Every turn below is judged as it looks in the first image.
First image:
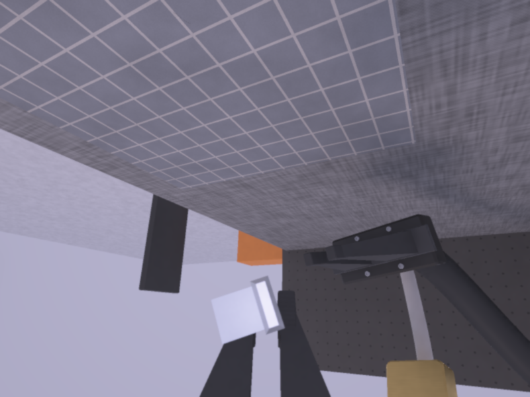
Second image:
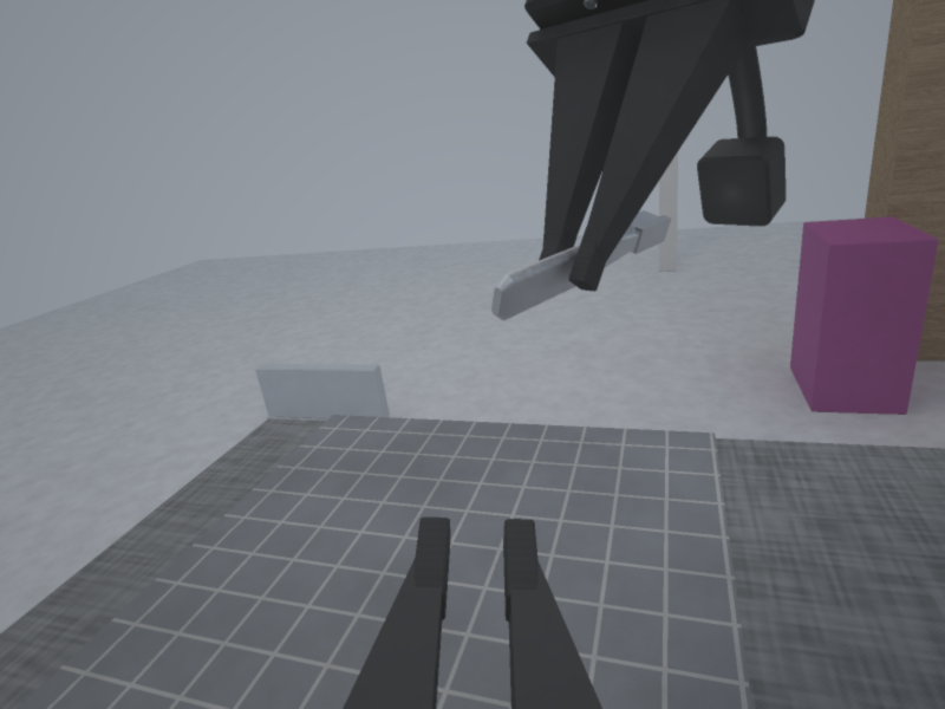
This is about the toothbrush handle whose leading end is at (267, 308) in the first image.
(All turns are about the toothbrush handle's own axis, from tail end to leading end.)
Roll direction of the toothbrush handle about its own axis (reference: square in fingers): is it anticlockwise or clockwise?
Anticlockwise
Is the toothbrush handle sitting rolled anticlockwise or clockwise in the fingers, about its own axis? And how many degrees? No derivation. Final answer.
Anticlockwise, 19.2°
